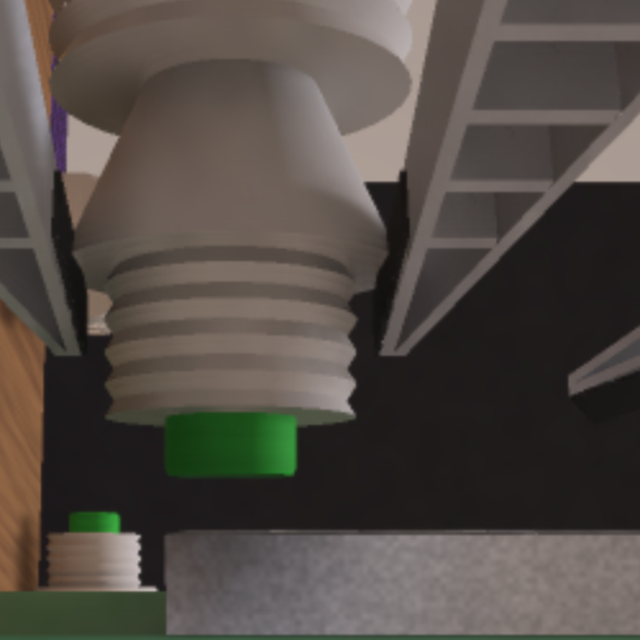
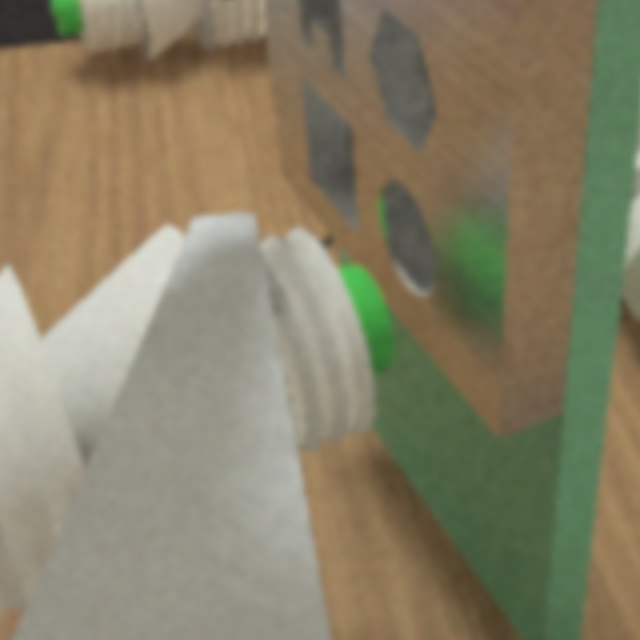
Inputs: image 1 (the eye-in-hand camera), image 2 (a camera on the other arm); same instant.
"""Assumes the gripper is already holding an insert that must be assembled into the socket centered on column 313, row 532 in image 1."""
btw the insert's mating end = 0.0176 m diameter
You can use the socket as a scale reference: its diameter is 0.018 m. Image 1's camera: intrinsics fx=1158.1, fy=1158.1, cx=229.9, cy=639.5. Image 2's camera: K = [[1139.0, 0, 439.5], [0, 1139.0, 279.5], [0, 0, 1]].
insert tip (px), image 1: x=230, y=475
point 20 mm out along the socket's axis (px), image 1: x=314, y=384
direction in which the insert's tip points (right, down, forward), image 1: [0.00, 0.99, 0.10]
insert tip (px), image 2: x=371, y=316
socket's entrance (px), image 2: x=406, y=237
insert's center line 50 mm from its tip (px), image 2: x=54, y=424
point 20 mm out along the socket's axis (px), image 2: x=287, y=275
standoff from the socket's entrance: 8 mm
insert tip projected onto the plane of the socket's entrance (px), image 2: x=413, y=302
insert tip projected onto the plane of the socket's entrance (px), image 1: x=230, y=532
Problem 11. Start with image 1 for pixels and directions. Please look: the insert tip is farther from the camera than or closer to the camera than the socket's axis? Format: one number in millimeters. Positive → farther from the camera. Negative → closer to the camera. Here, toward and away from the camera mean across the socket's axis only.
-2
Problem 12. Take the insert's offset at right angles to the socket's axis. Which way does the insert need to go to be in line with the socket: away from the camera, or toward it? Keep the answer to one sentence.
It needs to go away from the camera.
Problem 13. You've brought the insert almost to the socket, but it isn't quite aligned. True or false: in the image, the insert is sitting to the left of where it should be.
True
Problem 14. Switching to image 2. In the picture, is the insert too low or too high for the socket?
It's too low in the picture.
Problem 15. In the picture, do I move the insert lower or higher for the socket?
Move it higher in the picture.
